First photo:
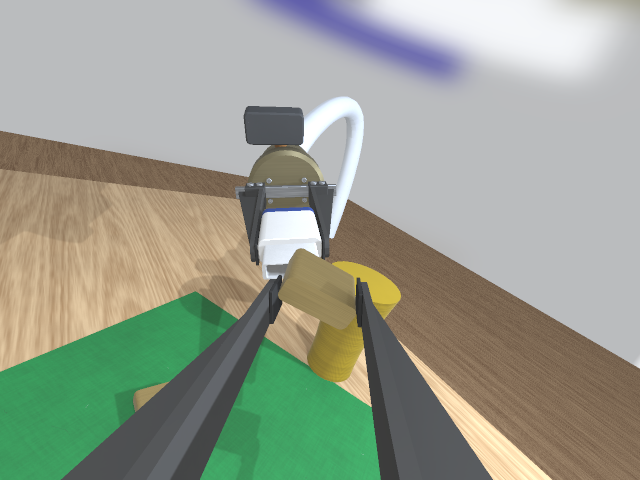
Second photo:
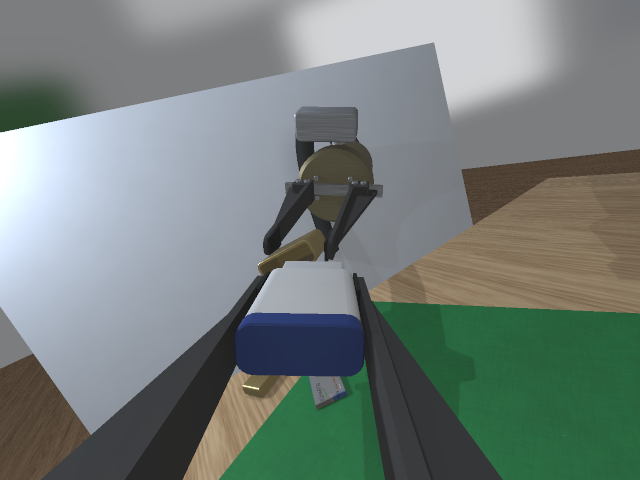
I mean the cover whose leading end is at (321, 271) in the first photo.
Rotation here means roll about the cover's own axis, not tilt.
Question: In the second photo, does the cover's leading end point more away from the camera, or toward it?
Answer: toward
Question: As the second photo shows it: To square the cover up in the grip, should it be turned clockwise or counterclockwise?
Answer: clockwise
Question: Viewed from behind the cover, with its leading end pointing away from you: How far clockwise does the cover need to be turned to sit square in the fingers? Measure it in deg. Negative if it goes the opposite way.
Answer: -31
